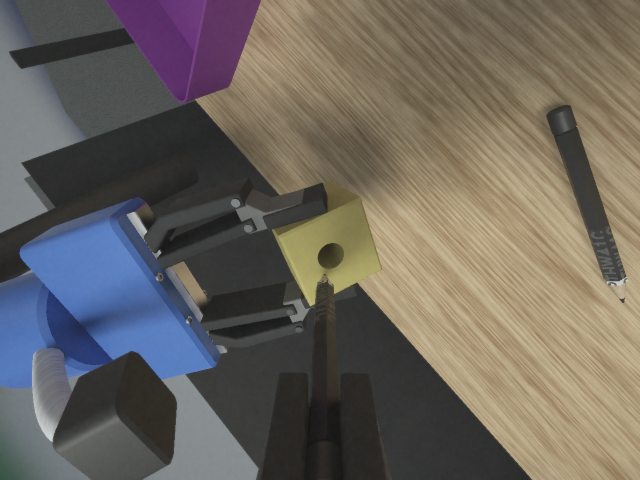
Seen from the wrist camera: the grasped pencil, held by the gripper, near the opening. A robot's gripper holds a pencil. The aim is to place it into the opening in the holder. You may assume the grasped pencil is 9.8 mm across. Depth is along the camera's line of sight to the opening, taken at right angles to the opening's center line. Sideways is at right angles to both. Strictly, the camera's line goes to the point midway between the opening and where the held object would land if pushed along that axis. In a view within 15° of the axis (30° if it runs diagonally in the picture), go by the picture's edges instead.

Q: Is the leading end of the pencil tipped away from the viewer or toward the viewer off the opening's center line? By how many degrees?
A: 12° away

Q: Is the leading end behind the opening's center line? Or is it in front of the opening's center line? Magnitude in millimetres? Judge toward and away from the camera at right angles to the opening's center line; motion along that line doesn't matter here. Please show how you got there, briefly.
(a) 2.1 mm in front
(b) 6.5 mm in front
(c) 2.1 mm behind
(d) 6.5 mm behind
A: Leading end at (324, 274), opening at (331, 256)
Gap along the axis ≈ 0.3 mm
Pushed straight in, it lands at (324, 274)
Its miss has a component of 10.1 px away from the viewer
Scale that way ≈ 1.56 px/mm
Offset = 10.1 / 1.56 = 6.5 mm
Final answer: d

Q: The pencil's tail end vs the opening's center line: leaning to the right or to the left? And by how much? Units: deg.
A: 16° left
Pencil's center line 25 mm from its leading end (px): (324, 298)
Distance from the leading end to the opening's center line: 11.1 mm
